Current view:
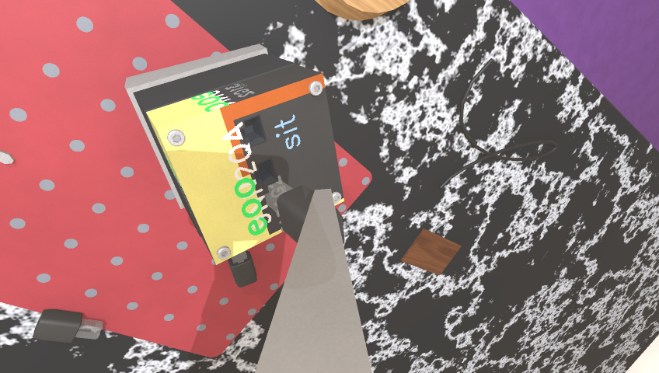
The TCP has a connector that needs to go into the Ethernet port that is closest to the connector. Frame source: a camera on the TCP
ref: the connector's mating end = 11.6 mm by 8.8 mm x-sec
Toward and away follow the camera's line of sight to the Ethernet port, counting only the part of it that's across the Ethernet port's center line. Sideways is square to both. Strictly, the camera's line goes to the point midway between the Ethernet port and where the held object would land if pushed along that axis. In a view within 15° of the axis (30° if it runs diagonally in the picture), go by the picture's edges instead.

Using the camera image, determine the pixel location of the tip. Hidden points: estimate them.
(276, 194)

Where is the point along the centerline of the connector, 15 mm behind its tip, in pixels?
(294, 208)

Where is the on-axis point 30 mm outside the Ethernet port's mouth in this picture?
(295, 198)

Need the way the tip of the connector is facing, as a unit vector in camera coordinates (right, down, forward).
[-0.58, -0.36, 0.74]

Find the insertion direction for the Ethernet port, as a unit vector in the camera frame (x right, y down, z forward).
[-0.52, -0.39, 0.76]

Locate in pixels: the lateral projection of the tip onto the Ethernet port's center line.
(286, 190)

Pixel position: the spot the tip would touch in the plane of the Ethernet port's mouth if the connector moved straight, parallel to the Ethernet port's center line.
(257, 175)

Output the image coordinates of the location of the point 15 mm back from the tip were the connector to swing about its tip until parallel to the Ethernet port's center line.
(292, 209)

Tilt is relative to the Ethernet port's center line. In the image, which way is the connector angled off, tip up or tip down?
Tip down

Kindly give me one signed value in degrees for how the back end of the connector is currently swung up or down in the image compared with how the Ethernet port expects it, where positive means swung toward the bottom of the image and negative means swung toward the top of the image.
-4°

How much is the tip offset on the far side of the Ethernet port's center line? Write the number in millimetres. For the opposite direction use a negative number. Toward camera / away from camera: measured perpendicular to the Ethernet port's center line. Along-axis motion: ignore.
-2.5

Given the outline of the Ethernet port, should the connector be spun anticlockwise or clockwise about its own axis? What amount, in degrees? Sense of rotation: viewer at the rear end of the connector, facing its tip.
3° anticlockwise

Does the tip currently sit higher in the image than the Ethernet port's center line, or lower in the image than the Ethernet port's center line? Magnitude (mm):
4.1 mm lower

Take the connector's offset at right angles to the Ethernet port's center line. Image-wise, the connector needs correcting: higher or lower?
Higher
